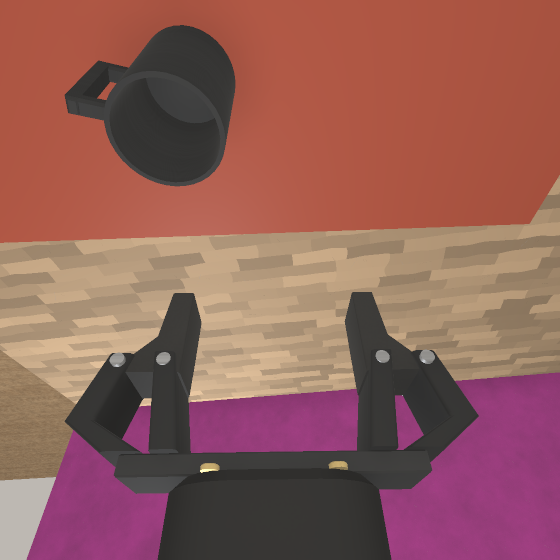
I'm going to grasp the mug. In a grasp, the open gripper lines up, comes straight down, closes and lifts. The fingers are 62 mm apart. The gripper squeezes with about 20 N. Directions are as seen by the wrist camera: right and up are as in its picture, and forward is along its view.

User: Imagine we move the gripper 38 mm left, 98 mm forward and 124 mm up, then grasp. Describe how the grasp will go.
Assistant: It's held firmly, and lifts cleanly.

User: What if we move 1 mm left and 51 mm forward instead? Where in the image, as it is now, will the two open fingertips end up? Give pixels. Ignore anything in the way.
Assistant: [217, 301] and [329, 300]

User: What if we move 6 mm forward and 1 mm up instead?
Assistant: [201, 304] and [345, 303]

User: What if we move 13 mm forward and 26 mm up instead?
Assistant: [204, 249] and [342, 249]

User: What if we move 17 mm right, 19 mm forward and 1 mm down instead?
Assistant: [245, 306] and [377, 305]
